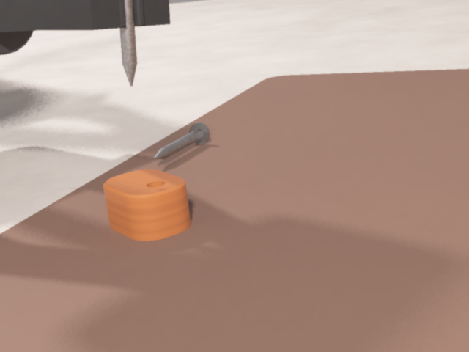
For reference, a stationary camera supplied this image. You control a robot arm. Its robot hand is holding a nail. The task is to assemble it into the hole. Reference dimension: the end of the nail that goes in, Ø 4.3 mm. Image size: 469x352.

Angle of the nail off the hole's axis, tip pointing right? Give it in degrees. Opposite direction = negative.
-4
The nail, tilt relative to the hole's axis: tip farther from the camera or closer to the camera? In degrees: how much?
closer, 3 degrees
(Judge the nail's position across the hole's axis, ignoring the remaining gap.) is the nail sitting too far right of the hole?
no
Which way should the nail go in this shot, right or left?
It should go right.
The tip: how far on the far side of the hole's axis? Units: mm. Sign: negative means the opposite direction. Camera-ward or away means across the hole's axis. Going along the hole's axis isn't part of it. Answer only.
2
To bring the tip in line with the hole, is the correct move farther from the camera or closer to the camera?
closer
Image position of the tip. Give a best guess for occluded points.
(131, 86)
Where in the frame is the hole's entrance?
(155, 184)
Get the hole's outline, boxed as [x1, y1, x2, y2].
[146, 181, 165, 187]
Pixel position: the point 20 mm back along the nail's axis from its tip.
(126, 15)
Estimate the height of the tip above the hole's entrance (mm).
30 mm
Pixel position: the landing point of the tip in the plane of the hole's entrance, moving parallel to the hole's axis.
(145, 183)
